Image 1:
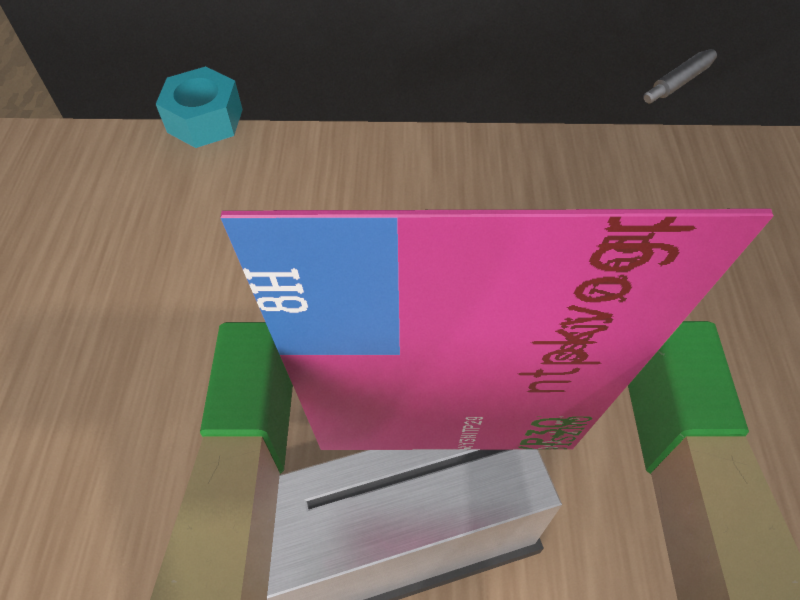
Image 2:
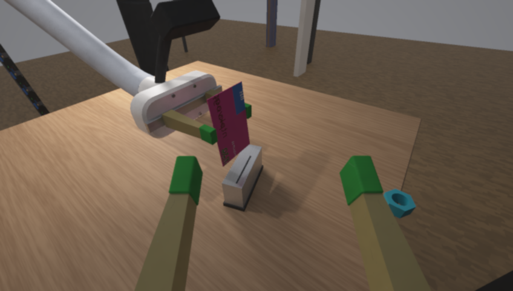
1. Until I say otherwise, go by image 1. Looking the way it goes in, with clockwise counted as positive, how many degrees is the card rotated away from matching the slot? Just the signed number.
+17

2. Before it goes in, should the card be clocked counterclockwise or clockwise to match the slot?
counterclockwise

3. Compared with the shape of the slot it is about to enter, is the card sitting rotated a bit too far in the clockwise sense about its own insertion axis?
Yes

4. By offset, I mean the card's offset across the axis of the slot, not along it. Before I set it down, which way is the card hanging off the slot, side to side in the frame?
Right

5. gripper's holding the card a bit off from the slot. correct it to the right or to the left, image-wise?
to the left

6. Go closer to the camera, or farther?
Farther.

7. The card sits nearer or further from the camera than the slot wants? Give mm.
Nearer, 3 mm.

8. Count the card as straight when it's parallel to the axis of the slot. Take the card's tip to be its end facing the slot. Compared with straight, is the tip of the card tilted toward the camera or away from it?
The tip is tilted 6° away from the camera.

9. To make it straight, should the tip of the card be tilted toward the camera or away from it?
The tip should be tilted 6° toward the camera.

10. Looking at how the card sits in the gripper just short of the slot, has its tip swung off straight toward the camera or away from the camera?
Its tip has swung 6° away from the camera.
